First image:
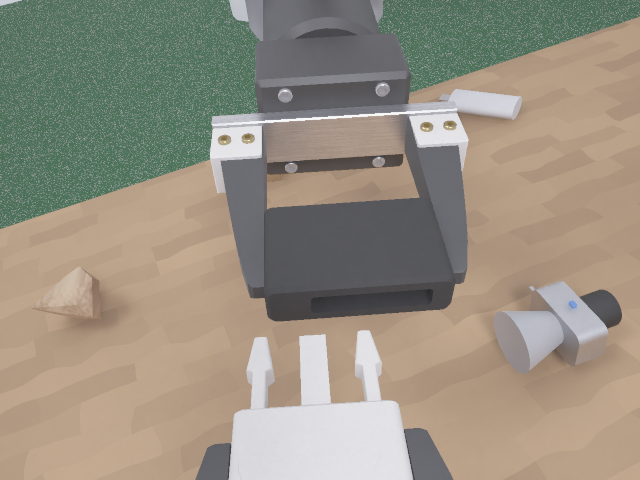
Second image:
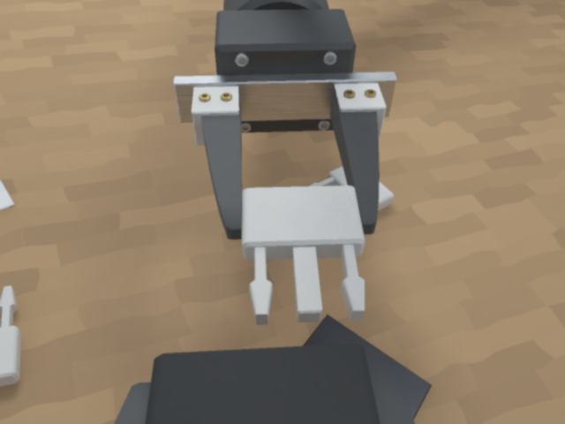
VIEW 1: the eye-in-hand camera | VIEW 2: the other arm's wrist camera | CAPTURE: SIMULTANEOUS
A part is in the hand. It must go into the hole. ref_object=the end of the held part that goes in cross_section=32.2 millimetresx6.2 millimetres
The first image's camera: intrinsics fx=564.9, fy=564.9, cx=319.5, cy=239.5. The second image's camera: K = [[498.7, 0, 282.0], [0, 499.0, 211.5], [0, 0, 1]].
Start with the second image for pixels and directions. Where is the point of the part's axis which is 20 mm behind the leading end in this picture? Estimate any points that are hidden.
(303, 256)
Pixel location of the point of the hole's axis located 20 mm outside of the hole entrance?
(247, 297)
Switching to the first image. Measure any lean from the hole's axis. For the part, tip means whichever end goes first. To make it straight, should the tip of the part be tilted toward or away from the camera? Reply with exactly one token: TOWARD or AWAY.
TOWARD
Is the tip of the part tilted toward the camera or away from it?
away
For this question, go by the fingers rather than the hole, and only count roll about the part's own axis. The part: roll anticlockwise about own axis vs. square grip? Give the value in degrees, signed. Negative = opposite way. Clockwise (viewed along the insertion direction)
0
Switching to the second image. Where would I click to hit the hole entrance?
(248, 362)
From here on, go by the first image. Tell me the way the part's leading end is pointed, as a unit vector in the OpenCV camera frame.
[-0.05, -0.61, 0.79]
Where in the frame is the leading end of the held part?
(312, 342)
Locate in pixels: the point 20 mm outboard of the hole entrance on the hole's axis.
(383, 365)
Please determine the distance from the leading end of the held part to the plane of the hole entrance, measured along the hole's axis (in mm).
12.0 mm
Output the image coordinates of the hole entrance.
(372, 301)
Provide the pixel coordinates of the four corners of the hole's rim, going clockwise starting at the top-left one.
(310, 297), (433, 288), (431, 304), (311, 313)
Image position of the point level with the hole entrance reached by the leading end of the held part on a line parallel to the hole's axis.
(310, 304)
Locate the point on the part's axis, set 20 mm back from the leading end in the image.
(316, 409)
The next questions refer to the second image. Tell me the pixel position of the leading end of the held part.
(309, 317)
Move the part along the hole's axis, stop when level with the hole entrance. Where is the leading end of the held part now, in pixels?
(314, 357)
